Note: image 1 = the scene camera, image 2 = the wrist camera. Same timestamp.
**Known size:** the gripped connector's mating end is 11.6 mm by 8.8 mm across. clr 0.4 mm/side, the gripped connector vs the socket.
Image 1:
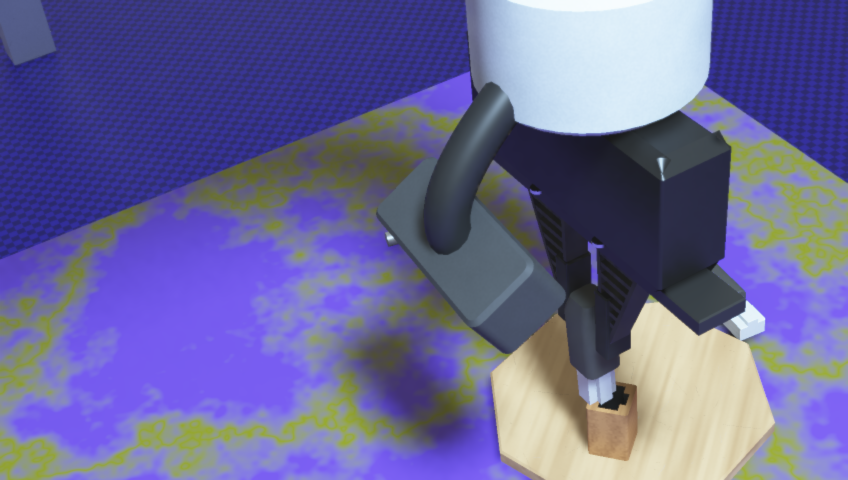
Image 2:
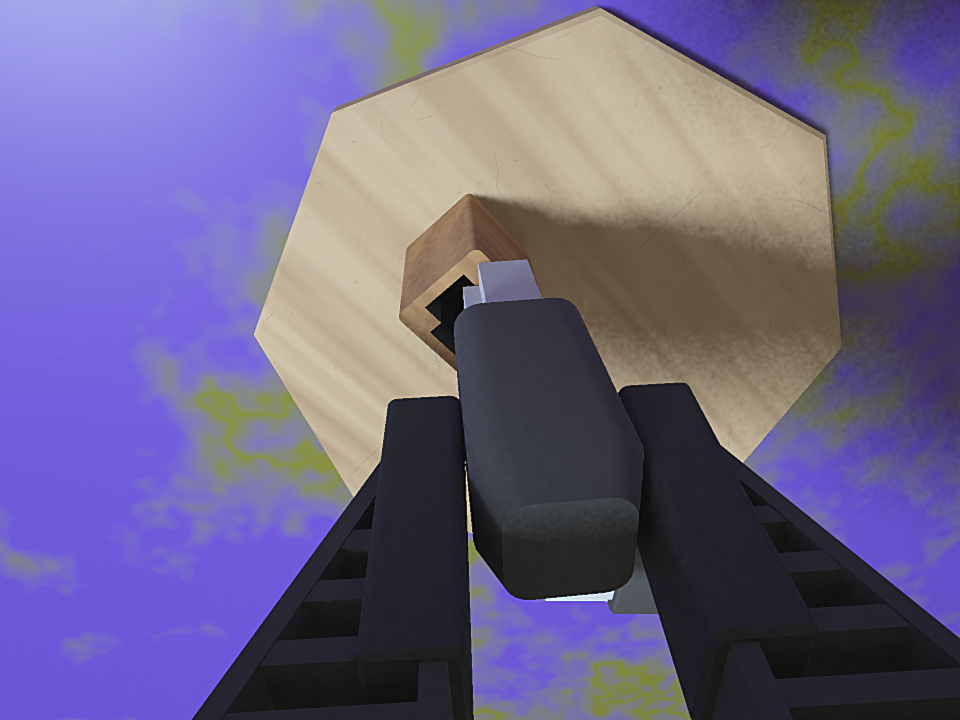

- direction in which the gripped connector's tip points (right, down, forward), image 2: [-0.08, -0.50, 0.86]

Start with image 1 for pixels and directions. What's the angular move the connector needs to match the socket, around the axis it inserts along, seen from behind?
39 degrees counterclockwise

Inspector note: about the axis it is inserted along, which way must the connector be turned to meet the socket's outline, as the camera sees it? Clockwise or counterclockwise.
counterclockwise
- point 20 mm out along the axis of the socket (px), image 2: (481, 401)
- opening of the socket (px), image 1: (611, 396)
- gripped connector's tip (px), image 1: (597, 393)
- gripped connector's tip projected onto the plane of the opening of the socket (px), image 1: (597, 393)
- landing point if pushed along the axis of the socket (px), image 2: (503, 298)
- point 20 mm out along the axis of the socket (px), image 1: (610, 357)

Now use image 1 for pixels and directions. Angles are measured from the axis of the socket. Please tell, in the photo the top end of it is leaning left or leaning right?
left

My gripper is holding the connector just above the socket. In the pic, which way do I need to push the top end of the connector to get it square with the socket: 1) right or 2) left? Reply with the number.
1
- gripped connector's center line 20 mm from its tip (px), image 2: (523, 374)

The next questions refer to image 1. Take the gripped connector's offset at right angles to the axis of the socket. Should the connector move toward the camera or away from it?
toward

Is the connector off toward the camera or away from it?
away

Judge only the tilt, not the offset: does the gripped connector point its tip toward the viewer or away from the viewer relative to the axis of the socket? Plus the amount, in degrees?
1° toward
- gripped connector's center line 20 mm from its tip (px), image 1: (594, 353)
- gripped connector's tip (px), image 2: (503, 299)
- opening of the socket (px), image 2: (474, 320)

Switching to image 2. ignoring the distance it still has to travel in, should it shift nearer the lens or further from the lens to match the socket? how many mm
further from the lens, 2.7 mm

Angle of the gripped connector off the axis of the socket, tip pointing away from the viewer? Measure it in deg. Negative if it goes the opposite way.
1
